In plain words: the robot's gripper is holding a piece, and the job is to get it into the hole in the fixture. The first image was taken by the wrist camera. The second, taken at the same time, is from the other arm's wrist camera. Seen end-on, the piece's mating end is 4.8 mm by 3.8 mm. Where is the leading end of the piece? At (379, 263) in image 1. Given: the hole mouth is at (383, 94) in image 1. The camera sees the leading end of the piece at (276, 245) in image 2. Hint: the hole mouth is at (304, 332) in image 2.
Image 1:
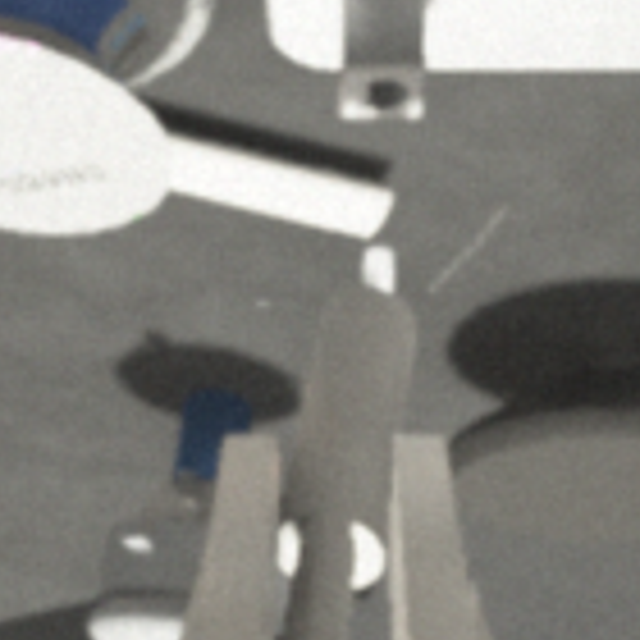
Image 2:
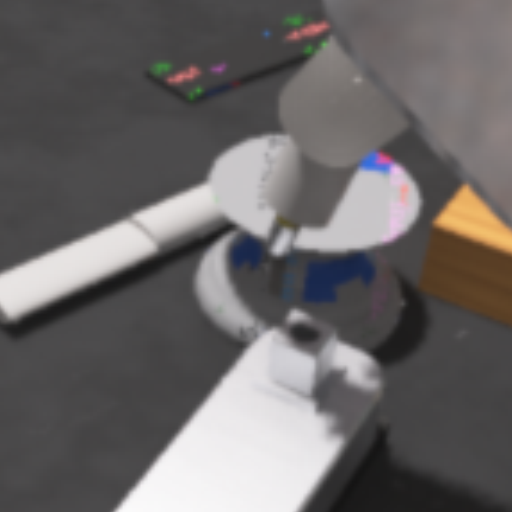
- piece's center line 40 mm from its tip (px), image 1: (322, 587)
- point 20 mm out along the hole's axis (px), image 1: (386, 258)
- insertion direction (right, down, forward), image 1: [0.00, -0.78, 0.62]
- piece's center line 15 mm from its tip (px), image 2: (310, 178)
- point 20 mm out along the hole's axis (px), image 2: (314, 246)
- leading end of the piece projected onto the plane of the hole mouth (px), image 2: (270, 315)
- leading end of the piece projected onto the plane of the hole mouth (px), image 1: (377, 131)
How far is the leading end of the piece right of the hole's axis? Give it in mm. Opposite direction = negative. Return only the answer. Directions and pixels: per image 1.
-1
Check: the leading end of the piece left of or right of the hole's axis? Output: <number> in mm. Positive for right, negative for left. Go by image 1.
-1
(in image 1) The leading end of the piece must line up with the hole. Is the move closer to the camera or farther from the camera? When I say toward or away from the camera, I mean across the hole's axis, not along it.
closer
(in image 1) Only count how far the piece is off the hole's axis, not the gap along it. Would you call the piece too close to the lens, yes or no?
No
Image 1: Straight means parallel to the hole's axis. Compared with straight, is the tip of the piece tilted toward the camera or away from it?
The tip is tilted 15° away from the camera.
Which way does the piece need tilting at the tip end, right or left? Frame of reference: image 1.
Left
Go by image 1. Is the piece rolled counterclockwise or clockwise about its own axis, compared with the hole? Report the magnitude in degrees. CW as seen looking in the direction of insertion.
Hard to tell from this view: probably between 5 degrees clockwise and 27 degrees counterclockwise. I'd look again from closer, or from another side.
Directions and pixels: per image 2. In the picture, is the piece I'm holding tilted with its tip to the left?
Yes
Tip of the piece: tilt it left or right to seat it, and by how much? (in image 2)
Right by 17°
